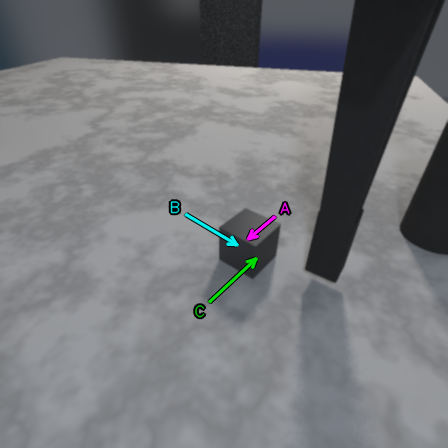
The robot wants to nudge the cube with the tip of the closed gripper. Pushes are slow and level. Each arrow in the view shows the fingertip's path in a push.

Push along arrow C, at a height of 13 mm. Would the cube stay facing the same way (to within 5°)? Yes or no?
No
